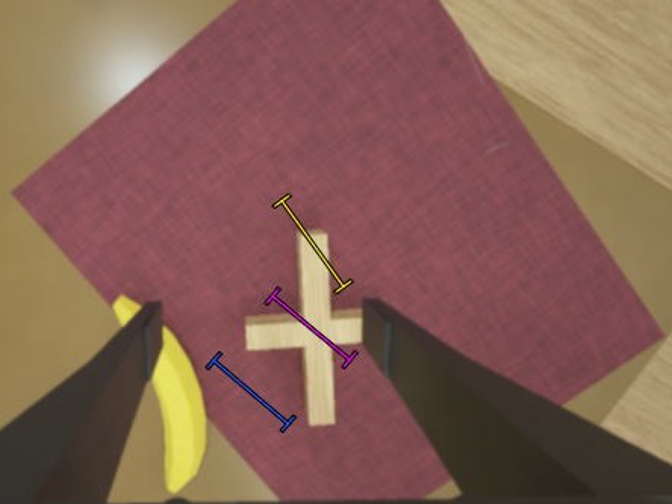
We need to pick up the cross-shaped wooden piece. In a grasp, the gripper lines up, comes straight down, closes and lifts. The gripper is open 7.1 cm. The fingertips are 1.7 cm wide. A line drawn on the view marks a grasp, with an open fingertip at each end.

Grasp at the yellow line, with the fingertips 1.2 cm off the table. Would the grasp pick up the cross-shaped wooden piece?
No
